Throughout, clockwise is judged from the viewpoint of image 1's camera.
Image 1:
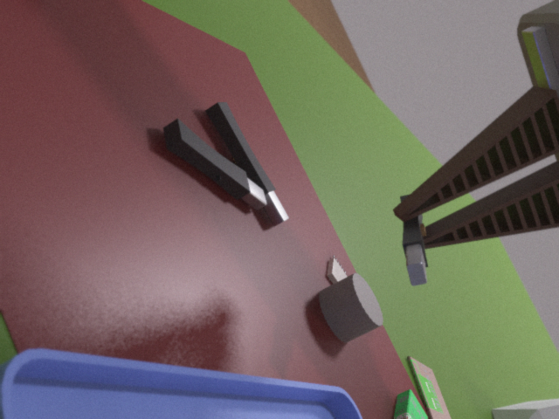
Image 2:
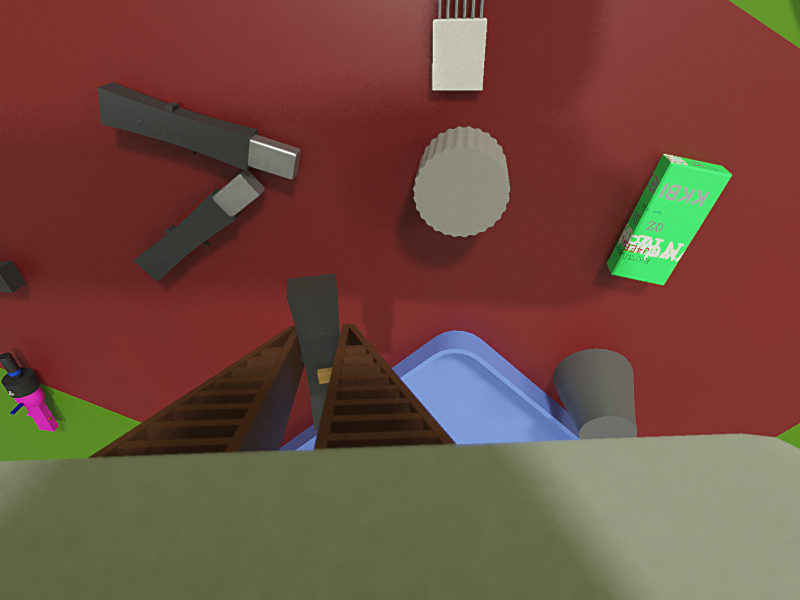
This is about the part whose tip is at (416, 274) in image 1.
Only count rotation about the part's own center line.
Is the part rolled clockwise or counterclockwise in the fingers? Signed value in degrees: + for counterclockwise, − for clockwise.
-7.1
